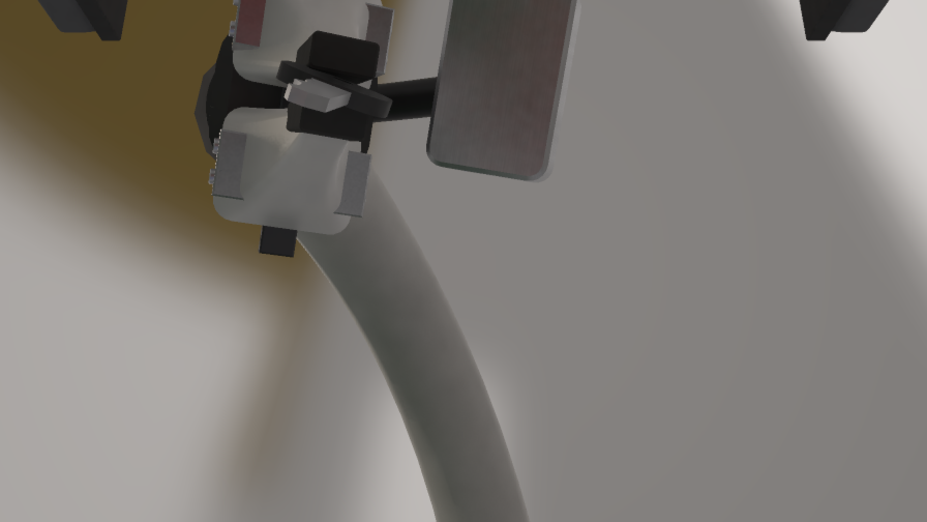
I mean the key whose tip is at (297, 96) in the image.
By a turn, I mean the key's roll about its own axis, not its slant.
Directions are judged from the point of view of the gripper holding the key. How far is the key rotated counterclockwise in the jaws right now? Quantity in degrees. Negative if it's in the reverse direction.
11
